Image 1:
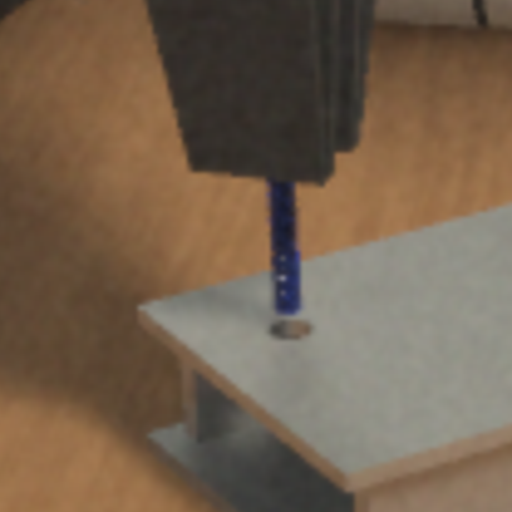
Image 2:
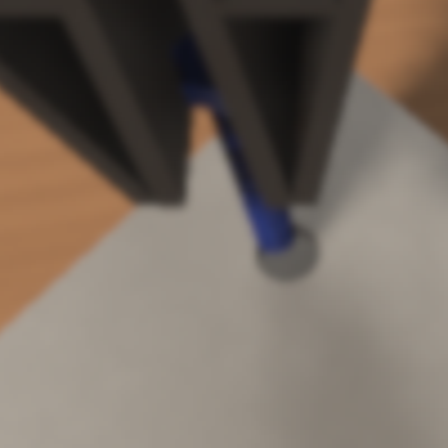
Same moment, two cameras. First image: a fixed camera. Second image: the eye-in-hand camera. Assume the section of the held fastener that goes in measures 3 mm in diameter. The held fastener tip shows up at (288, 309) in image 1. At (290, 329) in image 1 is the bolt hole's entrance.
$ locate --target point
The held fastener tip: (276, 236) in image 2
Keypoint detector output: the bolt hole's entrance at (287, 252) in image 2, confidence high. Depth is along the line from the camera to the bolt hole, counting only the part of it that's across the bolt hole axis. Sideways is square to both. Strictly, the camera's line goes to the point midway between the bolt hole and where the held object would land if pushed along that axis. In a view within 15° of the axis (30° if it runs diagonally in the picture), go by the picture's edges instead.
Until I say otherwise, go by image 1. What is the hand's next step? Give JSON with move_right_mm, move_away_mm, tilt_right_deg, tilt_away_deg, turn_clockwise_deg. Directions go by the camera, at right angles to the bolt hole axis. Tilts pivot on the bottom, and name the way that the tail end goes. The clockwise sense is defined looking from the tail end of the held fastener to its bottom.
{"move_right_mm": 0.1, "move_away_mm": 0.4, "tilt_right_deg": 0, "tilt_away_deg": 0, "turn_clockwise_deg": 0}
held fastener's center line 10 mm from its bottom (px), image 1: (283, 219)
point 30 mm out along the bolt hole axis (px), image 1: (275, 56)
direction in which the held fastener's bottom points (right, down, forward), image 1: [0.00, 0.87, 0.50]
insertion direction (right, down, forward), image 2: [0.00, 0.40, 0.92]
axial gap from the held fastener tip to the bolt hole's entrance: 2.5 mm
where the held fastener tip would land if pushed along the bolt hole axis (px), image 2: (282, 252)
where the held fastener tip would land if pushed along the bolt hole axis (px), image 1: (289, 331)
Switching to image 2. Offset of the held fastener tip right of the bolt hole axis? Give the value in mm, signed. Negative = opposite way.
-0.4
